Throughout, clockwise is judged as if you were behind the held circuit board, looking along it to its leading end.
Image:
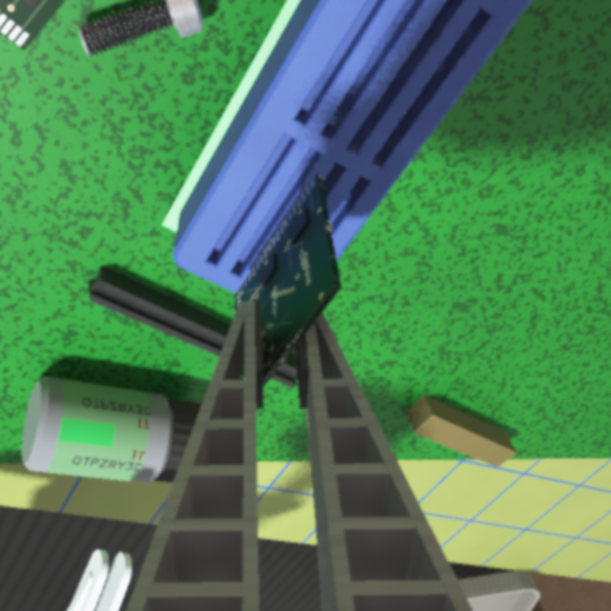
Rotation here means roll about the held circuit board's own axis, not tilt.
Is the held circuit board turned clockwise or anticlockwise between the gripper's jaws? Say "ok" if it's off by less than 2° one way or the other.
clockwise
